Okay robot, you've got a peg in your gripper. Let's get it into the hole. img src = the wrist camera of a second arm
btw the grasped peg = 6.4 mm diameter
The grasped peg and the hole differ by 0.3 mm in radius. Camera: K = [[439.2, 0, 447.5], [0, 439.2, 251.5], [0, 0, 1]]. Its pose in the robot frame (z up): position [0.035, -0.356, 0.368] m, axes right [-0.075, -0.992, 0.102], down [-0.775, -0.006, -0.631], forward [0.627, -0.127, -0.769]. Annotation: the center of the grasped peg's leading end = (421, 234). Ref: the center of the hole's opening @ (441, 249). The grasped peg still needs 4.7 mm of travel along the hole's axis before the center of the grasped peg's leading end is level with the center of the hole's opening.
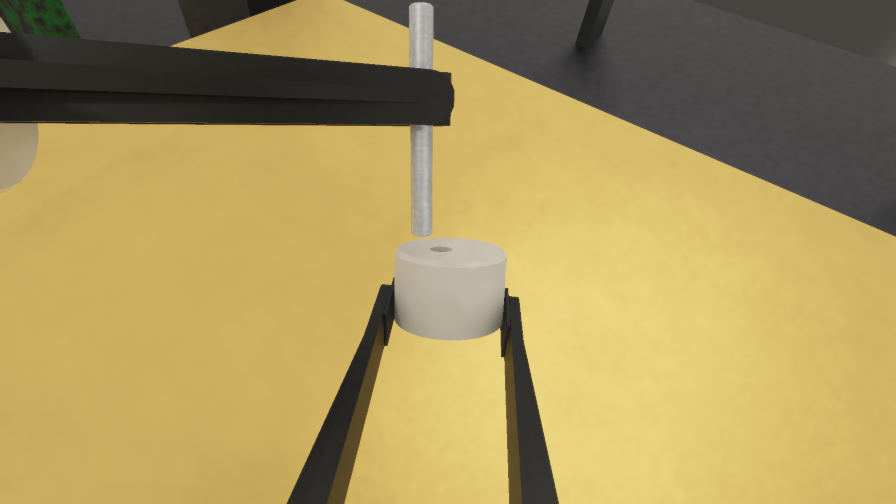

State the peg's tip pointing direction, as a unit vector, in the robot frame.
[-0.57, -0.03, -0.82]
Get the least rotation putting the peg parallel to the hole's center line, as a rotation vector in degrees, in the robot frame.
[1, 2, -1]
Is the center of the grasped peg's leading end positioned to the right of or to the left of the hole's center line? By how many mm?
left, 6.0 mm
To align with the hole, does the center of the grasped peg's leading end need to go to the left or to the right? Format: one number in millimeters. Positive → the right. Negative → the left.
+6.0
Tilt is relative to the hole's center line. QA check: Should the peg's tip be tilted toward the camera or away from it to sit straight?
The tip should be tilted 3° toward the camera.
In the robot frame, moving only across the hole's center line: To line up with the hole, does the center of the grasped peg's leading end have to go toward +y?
no
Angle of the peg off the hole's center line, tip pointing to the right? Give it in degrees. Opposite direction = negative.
+1
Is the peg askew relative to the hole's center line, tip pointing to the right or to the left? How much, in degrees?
right, 1°
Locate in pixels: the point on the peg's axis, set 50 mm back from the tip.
(421, 53)
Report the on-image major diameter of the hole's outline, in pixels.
22 px
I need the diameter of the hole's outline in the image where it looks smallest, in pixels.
5 px
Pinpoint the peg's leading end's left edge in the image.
(412, 234)
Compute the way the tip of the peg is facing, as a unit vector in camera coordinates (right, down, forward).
[-0.01, 0.96, 0.28]
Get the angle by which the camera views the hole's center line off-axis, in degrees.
77°
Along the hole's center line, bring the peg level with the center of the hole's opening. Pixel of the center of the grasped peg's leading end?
(421, 249)
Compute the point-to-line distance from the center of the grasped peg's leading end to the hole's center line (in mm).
6.2 mm
